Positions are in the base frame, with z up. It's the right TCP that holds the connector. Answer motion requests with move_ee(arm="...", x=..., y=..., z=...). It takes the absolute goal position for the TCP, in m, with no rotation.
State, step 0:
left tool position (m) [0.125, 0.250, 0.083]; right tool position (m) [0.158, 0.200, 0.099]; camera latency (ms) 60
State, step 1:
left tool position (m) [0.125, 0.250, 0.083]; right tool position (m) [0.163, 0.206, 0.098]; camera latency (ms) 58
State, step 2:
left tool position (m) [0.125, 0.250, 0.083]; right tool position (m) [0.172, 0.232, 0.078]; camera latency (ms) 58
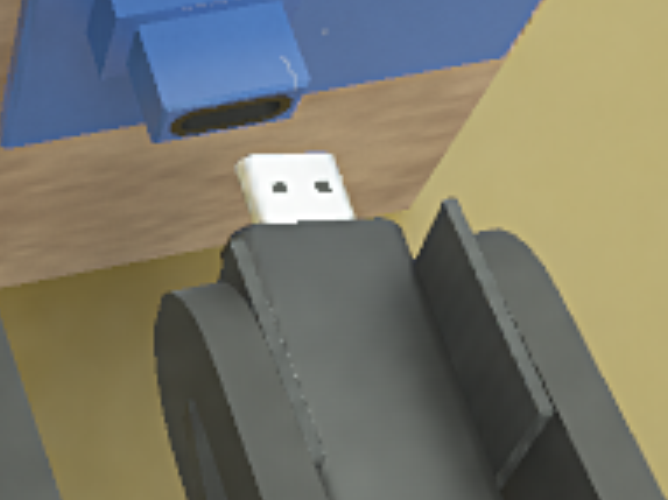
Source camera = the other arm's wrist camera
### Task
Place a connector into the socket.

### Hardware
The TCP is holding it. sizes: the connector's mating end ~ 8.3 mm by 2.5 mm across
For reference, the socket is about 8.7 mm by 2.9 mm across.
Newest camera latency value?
58 ms

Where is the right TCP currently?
[0.172, 0.232, 0.078]
